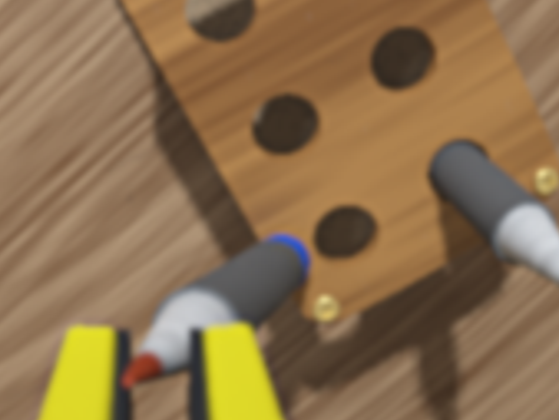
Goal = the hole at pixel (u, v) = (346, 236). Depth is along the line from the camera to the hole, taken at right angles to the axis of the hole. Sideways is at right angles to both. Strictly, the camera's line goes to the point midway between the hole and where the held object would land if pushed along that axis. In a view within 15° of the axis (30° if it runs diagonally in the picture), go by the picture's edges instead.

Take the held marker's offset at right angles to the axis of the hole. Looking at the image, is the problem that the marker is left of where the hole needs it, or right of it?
It's left of it.
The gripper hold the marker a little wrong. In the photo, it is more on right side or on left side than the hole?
Left side
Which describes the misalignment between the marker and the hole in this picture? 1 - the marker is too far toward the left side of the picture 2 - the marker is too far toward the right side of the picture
1
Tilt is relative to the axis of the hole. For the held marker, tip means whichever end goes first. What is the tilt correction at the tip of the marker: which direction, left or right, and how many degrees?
Left, 9.0°
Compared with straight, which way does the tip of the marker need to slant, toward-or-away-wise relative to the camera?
Toward the camera
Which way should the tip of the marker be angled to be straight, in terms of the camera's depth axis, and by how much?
Toward the camera, 20.7°
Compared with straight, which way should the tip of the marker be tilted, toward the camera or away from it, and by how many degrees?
Toward the camera, 20.7°
